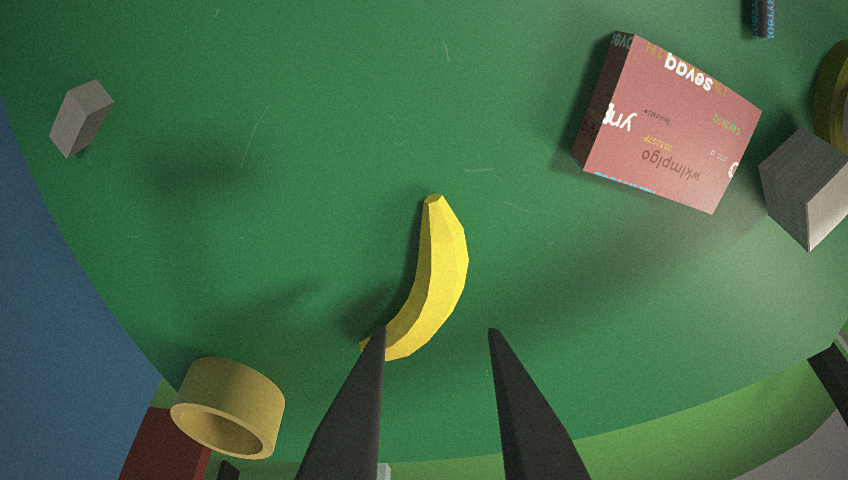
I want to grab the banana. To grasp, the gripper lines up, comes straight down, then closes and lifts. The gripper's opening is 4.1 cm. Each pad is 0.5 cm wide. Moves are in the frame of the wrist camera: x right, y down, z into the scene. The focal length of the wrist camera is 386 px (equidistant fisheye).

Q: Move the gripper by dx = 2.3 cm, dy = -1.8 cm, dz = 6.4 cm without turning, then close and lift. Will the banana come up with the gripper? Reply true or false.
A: false
